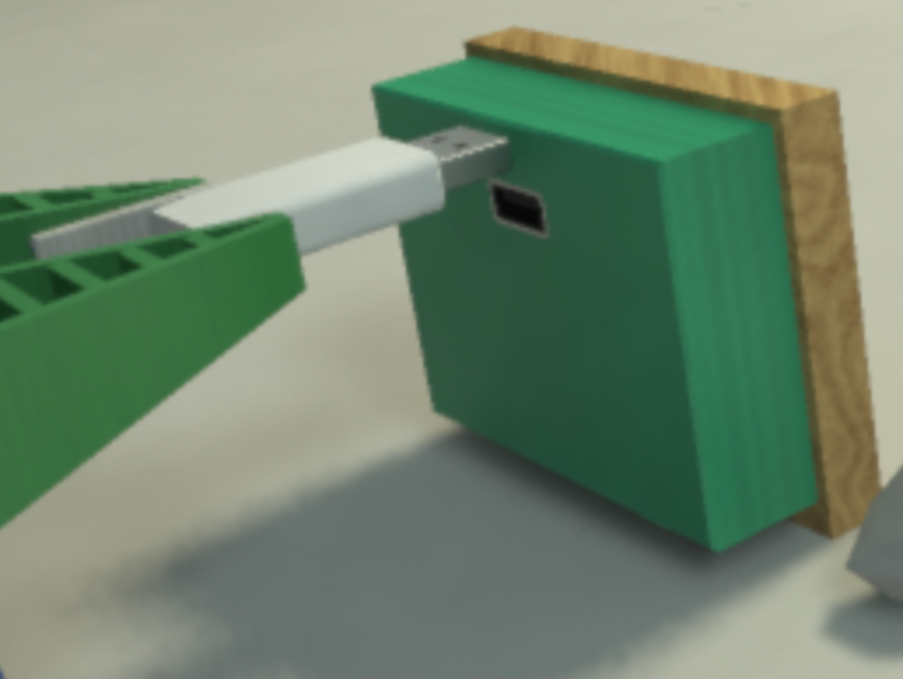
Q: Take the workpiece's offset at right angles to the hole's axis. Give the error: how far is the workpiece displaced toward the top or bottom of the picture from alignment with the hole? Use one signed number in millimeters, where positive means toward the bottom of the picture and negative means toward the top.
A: -9.2 mm
